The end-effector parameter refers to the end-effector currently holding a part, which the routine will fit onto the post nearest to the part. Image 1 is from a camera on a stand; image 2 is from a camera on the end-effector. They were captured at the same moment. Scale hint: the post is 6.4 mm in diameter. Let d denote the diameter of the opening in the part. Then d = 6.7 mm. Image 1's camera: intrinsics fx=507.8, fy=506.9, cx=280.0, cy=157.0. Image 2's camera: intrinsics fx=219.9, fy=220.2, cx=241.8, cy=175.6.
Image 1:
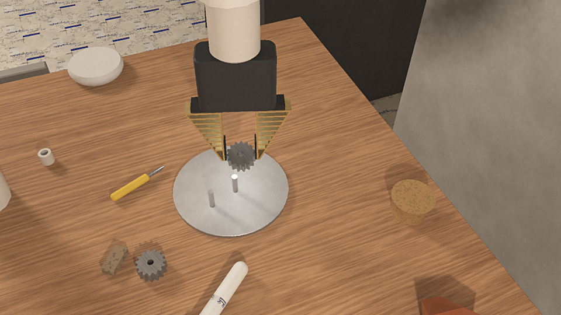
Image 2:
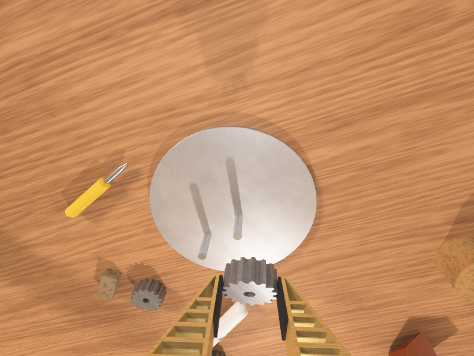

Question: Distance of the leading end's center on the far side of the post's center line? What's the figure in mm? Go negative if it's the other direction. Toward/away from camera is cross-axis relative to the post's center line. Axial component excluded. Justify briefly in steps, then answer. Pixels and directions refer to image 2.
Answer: Image 2: leading end at [250, 270], post at [237, 236]
Image 1: leading end at [241, 159], post at [234, 176]
Let g be the gap along the axis, d the offset away from image 2's camera, and s the offset to the right in image 2
s ≈ 9.2 mm
In image 2 it looks 19.4 mm out along the axis: 0.63 g + 0.78 d - 0.03 s = 19.4
In image 1 it looks 18.9 mm out along the axis: 0.64 g - 0.77 d - 0.03 s = 18.9
Solving: g = 30.6 mm, d = 0.5 mm
=> 0.5

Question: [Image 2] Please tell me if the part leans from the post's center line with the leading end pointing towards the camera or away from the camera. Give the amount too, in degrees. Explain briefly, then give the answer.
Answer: Leading end at [250, 270]
10 mm back along its center line: [249, 287]
If it were straight, that would be at [250, 284]
The difference has a component of 3.6 px away from the camera
At about 1.27 px/mm, that's 3.6 / 1.27 = 2.8 mm
Its tail end leans asin(2.8 / 10) = 16° that way, so its leading end points towards the camera
=> Towards, 16°

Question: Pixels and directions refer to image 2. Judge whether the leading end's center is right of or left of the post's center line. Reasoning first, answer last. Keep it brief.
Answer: Leading end at [250, 270], post at [237, 236]
Gap along the axis ≈ 30.6 mm
Pushed straight on, it lands at [250, 237]
Its miss has a component of 12.6 px right
Scale that way ≈ 1.36 px/mm
Offset = 12.6 / 1.36 = 9.3 mm
=> Right
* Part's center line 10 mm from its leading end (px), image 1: [240, 155]
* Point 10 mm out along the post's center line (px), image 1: [234, 171]
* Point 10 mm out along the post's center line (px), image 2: [236, 245]
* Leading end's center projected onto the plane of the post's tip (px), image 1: [242, 176]

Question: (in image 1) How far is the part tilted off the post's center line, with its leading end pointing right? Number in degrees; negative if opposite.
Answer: 3

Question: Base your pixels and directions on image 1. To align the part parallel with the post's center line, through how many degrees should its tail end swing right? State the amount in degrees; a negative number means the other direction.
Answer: 3
